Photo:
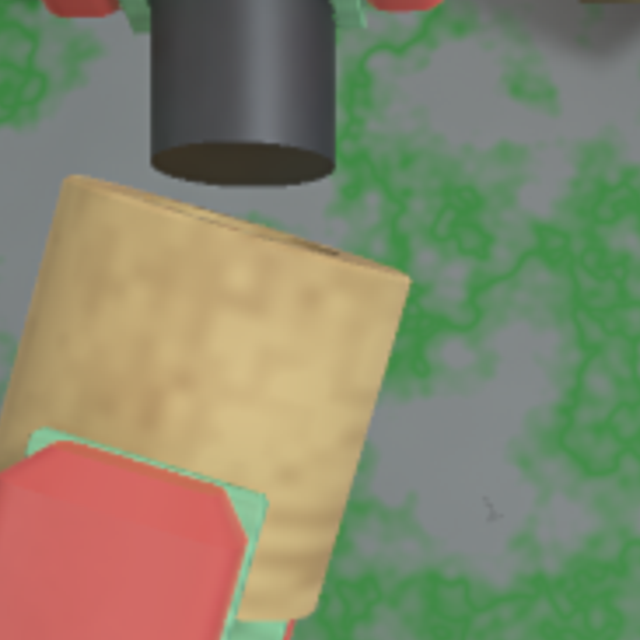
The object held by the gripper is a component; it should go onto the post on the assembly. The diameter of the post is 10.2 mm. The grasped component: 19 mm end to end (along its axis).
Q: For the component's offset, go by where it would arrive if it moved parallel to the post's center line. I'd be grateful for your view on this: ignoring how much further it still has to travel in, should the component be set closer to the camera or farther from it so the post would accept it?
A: farther
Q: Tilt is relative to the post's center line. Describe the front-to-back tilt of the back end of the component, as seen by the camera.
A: Leaning away from the camera
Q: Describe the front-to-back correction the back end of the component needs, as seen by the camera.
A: Leaning toward the camera
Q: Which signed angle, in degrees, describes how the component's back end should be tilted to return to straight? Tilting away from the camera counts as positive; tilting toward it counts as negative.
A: -14.8°
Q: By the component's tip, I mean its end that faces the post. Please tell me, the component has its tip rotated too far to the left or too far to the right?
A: Too far to the right.
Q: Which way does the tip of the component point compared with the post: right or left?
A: Right
